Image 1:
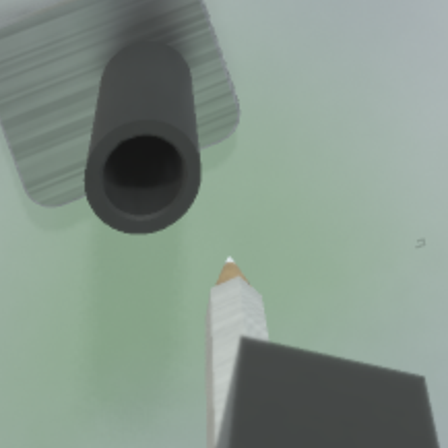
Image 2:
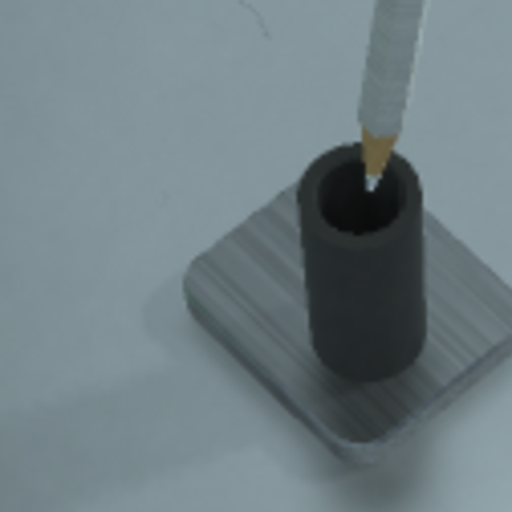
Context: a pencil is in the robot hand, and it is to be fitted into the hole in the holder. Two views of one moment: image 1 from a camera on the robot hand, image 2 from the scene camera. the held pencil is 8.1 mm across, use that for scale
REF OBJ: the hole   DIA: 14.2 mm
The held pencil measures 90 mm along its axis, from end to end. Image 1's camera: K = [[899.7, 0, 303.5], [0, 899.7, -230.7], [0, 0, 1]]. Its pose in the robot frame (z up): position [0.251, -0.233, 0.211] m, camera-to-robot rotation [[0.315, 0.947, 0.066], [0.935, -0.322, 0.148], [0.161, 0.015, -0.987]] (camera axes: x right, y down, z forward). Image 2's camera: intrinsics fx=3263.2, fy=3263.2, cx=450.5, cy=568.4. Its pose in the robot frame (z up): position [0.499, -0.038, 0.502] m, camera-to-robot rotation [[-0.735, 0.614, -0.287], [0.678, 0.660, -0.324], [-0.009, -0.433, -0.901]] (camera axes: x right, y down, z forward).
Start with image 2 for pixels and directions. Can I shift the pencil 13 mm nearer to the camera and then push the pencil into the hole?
Not yet. That move goes the wrong way. Tilt the pencil's rear end 8 degrees to the left and 6 degrees nearer to the camera, pivoting on its leading end. Shift the pencil 13 mm further from the camera. Then slide it straight in.
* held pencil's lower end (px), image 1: (229,259)
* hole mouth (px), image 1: (143,176)
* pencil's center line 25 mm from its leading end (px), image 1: (235,335)
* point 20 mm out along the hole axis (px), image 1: (141,237)
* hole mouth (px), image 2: (359,195)
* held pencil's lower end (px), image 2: (370,188)
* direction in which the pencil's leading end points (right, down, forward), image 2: [-0.13, 0.53, 0.84]
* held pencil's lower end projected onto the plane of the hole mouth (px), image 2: (375,266)
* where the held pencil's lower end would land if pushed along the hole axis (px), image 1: (219,188)
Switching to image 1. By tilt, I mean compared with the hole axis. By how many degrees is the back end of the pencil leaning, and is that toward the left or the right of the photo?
2°, toward the left.
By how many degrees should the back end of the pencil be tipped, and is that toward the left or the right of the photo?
2°, toward the right.
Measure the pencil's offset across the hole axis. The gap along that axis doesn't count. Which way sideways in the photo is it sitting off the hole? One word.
right
